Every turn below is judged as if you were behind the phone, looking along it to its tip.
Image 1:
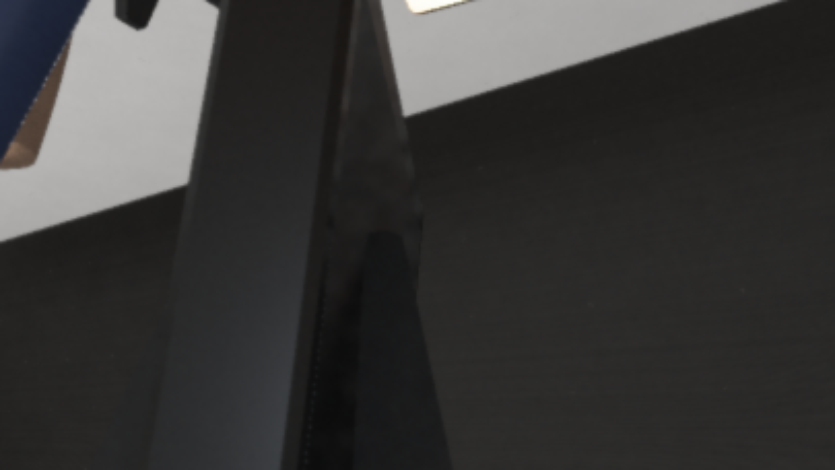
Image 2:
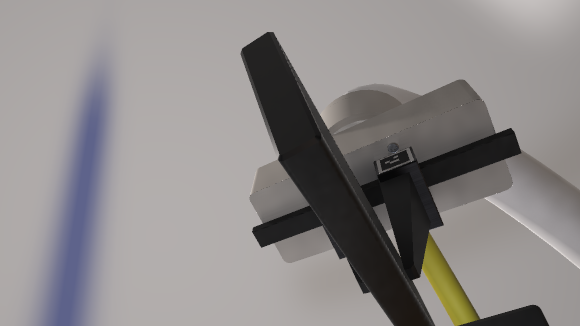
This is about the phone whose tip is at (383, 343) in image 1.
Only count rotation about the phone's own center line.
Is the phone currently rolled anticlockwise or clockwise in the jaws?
Clockwise
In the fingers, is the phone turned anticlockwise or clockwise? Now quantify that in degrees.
Clockwise, 7°
